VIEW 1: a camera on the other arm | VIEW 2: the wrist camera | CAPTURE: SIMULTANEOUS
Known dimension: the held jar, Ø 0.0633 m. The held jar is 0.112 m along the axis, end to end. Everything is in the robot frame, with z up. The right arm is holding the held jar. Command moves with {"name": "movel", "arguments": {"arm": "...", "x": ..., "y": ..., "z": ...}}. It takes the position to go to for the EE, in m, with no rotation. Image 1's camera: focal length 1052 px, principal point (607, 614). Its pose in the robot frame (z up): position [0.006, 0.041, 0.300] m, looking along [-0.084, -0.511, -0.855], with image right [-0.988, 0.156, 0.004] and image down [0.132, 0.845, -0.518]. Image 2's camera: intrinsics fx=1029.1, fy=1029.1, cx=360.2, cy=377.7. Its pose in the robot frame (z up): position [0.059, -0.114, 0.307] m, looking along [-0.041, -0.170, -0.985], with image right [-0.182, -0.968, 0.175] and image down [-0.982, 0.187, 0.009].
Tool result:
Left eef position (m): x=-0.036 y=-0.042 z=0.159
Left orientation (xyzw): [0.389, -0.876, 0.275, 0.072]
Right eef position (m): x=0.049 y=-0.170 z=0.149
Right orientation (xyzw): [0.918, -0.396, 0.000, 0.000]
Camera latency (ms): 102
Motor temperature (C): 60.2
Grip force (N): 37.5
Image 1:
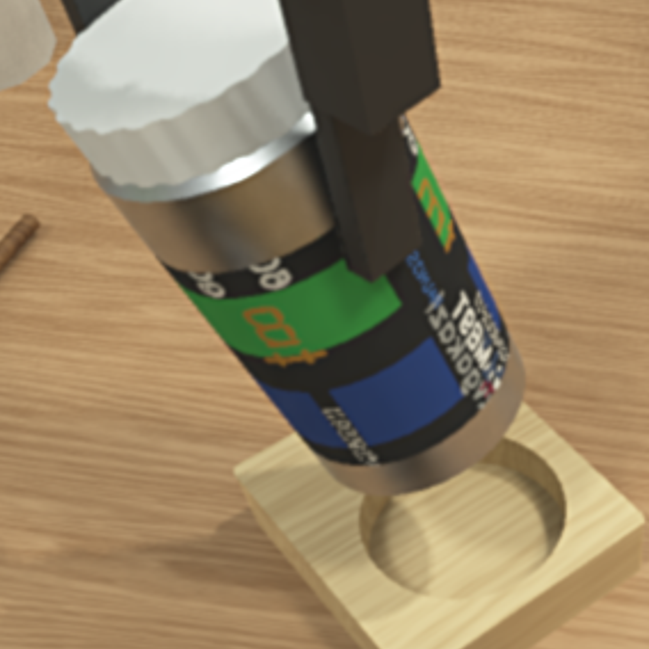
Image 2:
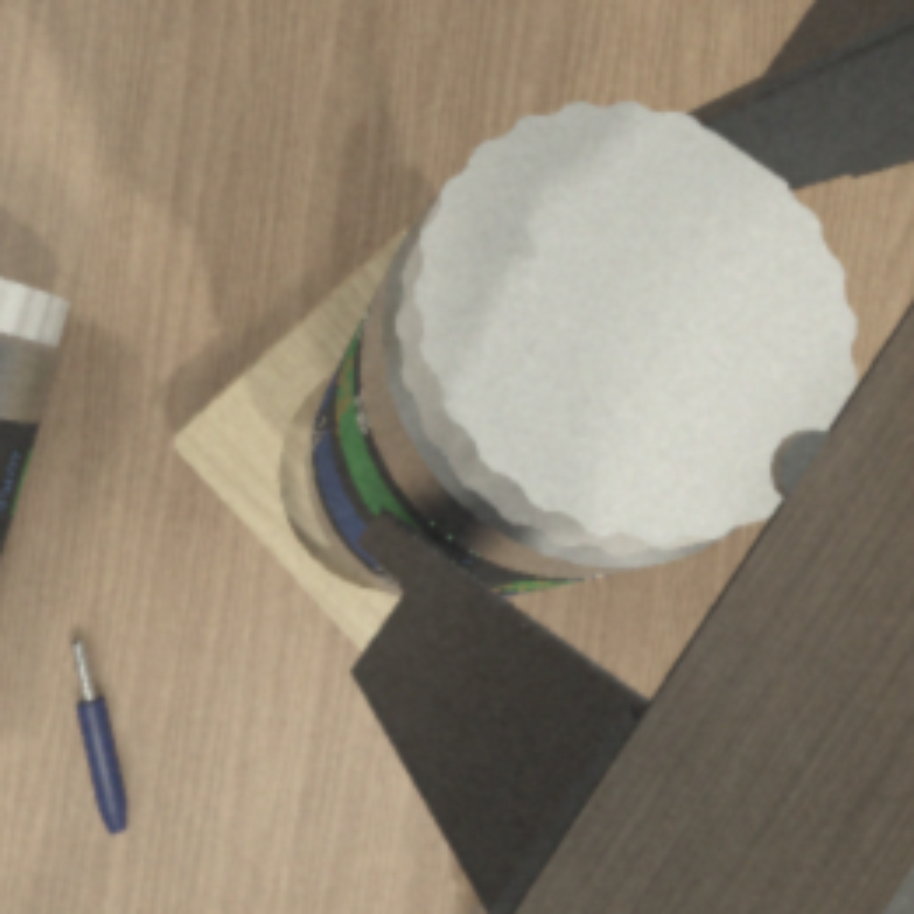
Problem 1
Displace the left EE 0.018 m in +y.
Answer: {"name": "movel", "arguments": {"arm": "left", "x": -0.036, "y": -0.024, "z": 0.159}}
